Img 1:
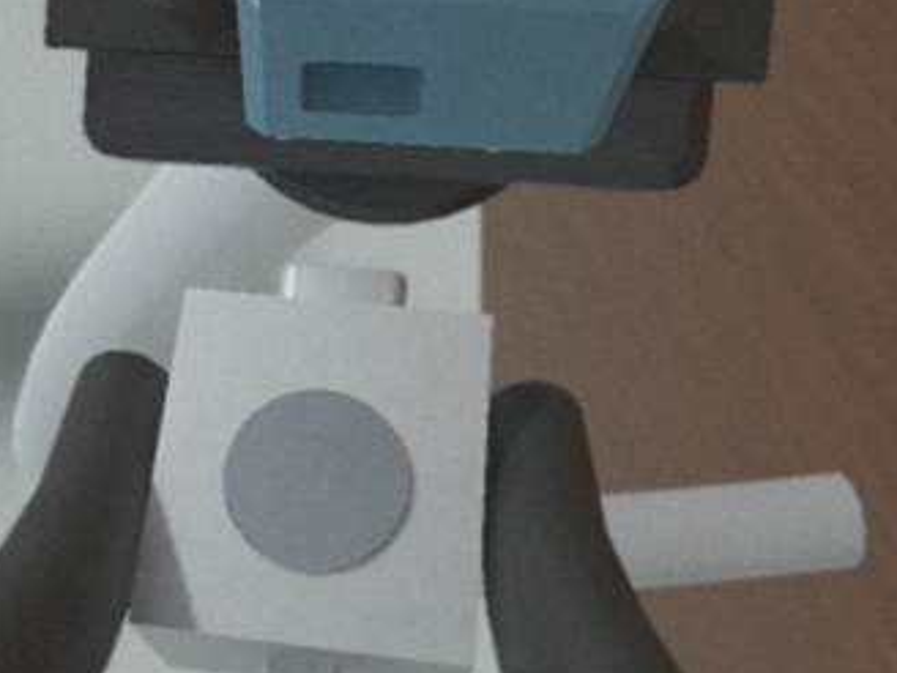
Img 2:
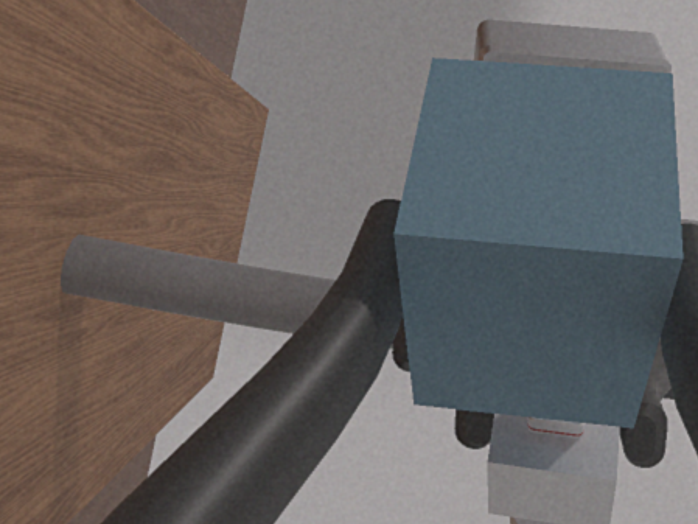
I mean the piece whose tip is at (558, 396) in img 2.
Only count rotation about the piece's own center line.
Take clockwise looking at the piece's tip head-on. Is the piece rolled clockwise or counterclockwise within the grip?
Clockwise
